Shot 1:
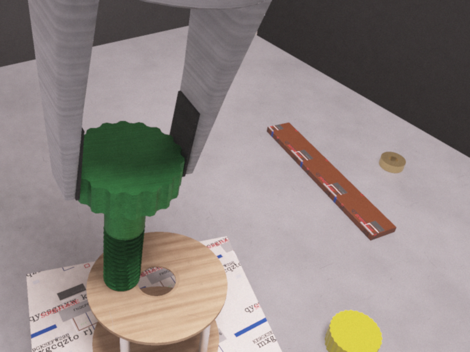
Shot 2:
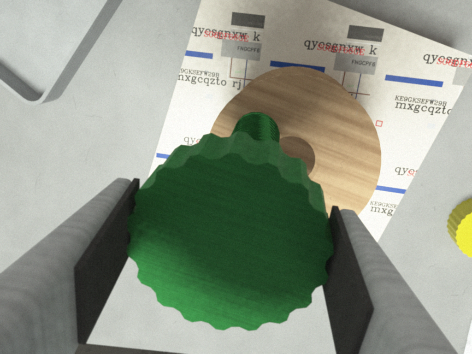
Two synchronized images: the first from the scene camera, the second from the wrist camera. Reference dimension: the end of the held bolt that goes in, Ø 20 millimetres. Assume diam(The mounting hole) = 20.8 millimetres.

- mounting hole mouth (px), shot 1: (156, 279)
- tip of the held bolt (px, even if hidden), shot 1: (121, 277)
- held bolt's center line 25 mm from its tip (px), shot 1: (123, 247)
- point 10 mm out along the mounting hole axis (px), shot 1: (157, 267)
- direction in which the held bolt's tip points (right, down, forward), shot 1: [-0.18, 0.74, 0.65]
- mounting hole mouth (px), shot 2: (290, 160)
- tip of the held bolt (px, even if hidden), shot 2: (256, 134)
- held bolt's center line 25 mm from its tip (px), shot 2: (251, 154)
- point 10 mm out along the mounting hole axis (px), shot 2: (290, 167)
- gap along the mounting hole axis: 1.0 mm
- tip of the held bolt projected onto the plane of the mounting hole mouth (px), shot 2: (256, 133)
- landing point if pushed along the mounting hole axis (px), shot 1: (121, 278)
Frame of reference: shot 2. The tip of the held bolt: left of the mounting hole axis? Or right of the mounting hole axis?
left
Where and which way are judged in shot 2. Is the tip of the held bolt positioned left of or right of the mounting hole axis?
left
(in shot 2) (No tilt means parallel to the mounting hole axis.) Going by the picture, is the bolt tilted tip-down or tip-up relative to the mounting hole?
tip-up
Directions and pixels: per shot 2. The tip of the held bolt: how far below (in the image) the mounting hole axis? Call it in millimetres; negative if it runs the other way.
-11.3
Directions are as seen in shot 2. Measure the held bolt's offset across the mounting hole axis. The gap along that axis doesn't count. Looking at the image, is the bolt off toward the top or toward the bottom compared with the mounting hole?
It's off toward the top of the image.
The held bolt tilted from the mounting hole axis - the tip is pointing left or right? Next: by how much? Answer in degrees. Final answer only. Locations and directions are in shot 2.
1 degree left
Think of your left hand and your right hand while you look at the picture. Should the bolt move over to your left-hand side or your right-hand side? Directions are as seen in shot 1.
It should move over to the right-hand side.
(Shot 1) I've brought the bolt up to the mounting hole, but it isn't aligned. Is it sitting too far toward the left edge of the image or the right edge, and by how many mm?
The left edge, 18.5 mm
